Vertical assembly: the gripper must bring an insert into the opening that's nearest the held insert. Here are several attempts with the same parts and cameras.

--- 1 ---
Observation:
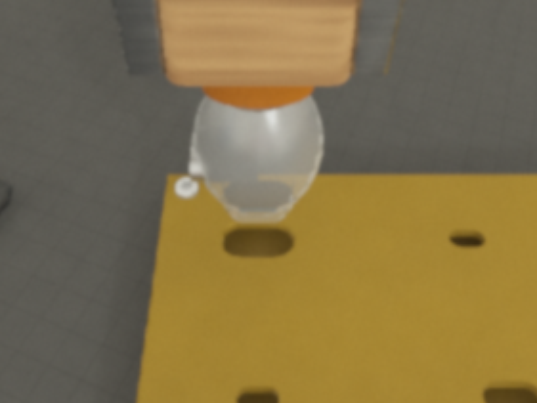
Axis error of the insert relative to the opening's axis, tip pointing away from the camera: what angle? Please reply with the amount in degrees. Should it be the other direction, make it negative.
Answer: 0
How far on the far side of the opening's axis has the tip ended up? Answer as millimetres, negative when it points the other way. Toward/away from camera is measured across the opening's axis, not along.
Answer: 0

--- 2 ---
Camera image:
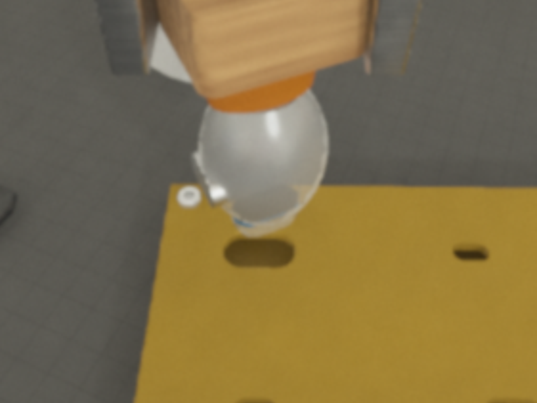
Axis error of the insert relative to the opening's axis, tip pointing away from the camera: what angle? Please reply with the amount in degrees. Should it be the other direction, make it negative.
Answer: -2
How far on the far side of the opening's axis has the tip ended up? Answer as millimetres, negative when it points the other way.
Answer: -1

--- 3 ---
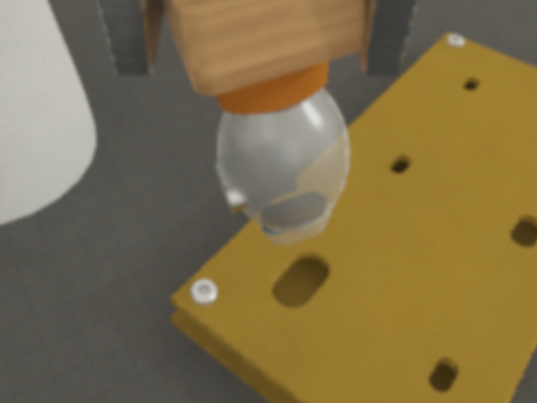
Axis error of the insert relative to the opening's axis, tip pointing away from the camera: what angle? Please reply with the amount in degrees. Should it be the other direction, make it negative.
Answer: -2
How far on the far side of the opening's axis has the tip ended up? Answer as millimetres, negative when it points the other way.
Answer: -2
